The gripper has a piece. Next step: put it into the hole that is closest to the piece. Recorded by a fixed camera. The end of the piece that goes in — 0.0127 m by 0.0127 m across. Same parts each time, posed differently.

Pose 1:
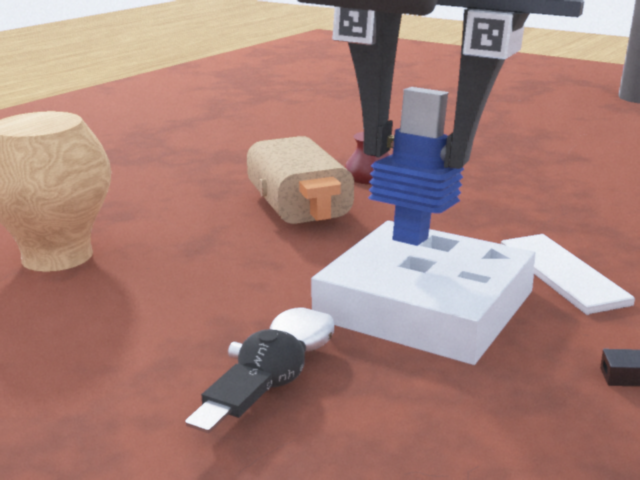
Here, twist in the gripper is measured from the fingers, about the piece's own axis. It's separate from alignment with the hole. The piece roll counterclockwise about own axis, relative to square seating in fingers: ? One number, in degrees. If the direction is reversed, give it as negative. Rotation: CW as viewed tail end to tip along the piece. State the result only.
-8.0
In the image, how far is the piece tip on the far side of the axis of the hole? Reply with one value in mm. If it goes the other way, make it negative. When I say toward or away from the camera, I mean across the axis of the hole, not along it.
0.5
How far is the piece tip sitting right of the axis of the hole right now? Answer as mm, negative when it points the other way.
-3.6
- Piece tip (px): (410, 240)

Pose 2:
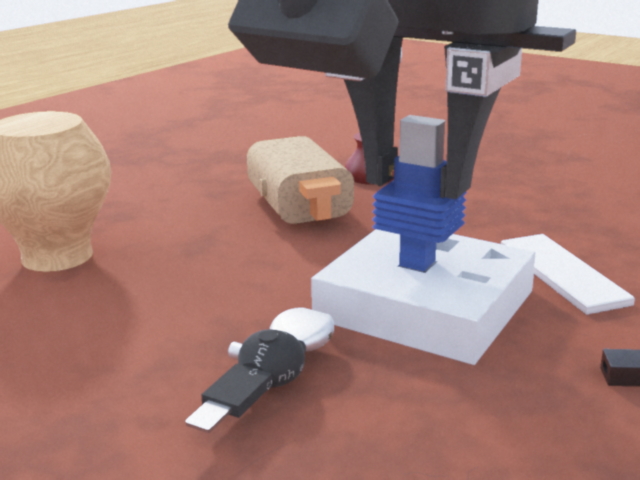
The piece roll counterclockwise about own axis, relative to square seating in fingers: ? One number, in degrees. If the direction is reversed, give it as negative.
0.0
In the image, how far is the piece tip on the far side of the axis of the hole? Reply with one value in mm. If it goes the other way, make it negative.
0.0
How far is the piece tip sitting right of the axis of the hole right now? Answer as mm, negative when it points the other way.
0.0
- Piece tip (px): (417, 263)

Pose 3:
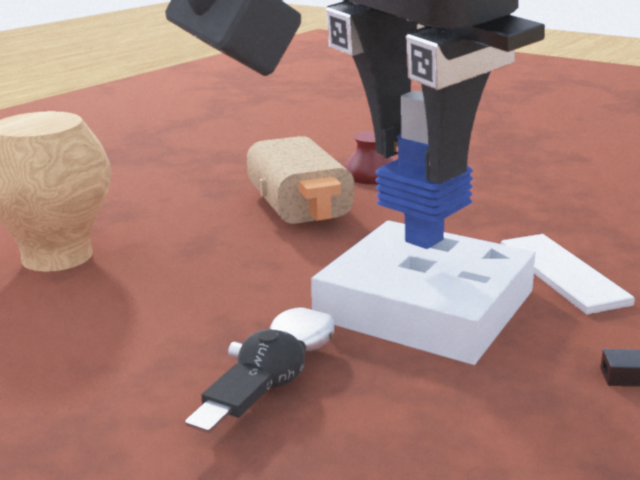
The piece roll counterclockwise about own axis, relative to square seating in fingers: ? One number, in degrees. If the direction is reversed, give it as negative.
12.9
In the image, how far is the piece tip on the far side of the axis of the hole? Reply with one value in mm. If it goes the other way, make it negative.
0.7
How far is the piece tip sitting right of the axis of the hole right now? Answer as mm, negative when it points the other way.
2.8
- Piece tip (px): (424, 241)

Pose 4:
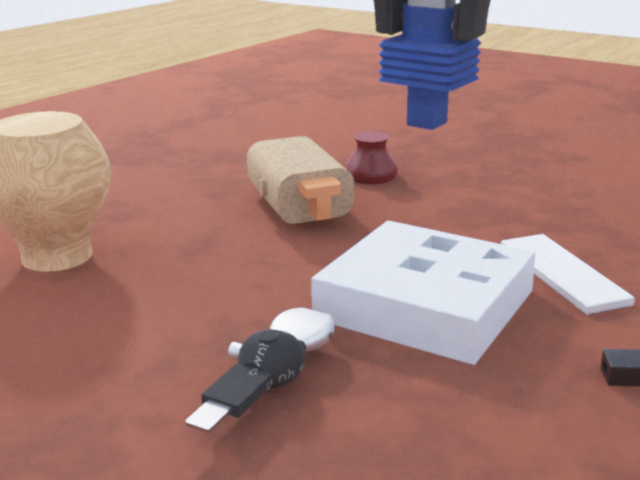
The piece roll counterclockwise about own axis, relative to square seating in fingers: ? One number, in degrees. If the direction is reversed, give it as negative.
-4.9
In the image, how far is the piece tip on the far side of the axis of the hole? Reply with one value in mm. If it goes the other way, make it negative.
-0.9
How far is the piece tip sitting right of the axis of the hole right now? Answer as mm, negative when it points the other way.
1.8
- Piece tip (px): (426, 124)

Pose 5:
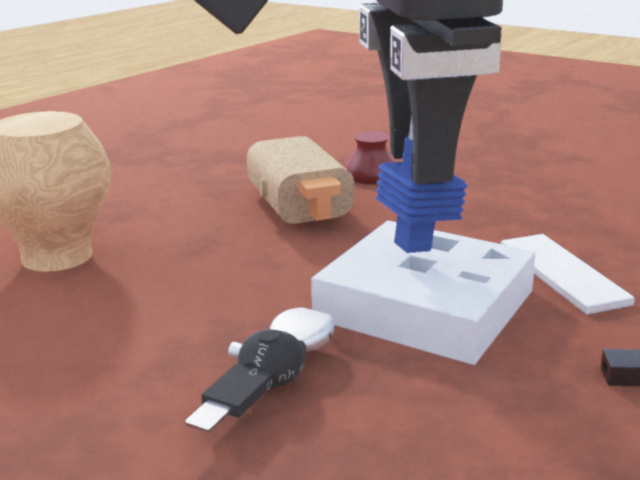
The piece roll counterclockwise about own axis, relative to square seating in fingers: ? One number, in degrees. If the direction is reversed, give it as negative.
11.7
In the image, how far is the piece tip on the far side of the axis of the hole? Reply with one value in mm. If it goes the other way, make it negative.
1.0
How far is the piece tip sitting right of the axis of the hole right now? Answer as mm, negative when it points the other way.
-2.7
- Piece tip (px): (412, 247)

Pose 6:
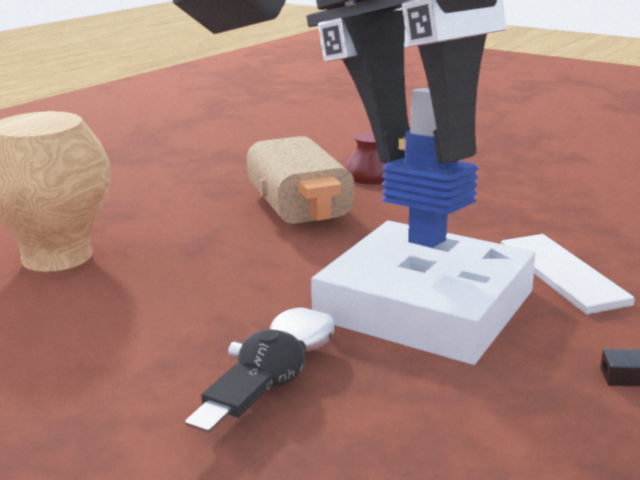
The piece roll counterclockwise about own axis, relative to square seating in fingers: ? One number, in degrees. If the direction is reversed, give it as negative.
16.6
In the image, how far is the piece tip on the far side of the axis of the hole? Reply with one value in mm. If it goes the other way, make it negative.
-1.9
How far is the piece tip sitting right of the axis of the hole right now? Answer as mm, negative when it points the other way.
4.0
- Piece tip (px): (427, 242)

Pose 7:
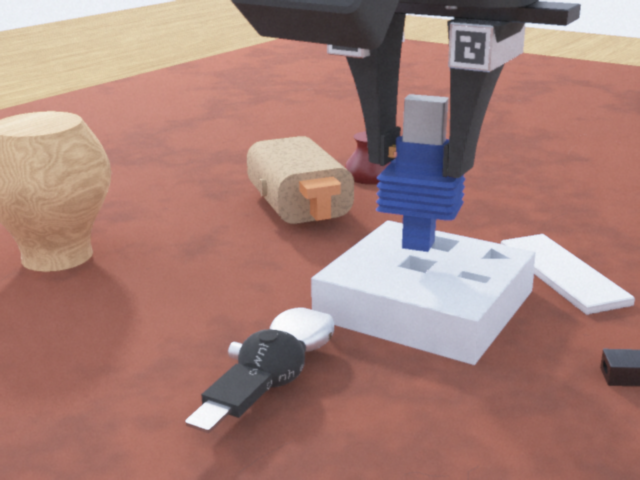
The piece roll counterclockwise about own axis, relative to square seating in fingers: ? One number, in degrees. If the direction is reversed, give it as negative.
11.9
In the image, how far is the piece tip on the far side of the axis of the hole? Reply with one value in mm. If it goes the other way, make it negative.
-0.3
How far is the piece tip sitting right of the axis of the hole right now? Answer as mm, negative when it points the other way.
0.1
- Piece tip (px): (418, 245)
